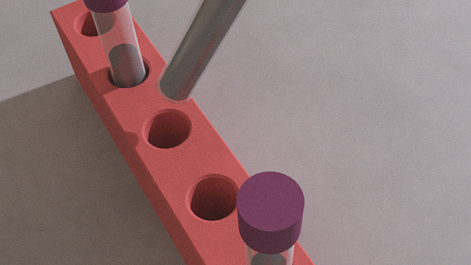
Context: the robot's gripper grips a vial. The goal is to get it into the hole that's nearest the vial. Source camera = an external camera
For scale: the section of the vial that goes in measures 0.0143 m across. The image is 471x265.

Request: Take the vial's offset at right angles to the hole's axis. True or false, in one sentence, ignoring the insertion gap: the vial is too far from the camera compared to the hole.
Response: True, it is too far from the camera.
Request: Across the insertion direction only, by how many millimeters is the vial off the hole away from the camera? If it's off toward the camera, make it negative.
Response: +5.6 mm
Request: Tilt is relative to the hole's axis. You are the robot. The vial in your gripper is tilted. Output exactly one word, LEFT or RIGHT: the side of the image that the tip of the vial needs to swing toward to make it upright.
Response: RIGHT
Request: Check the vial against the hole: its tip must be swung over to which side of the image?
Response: Right
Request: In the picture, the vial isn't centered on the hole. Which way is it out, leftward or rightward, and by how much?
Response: Rightward, 5.3 mm
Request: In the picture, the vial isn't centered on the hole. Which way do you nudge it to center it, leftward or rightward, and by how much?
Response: Leftward, 5.3 mm
